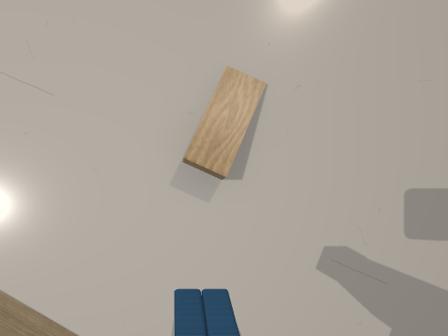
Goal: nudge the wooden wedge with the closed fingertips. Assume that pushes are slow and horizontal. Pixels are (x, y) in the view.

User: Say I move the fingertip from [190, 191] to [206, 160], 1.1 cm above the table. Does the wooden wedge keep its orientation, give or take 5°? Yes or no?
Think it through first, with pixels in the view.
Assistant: In the view, it goes mostly up.
The center of mass is at [219, 133].
The push's line passes through the center of mass.
Pushing up, through the center of mass, slides it with almost no turn.
Answer: Yes
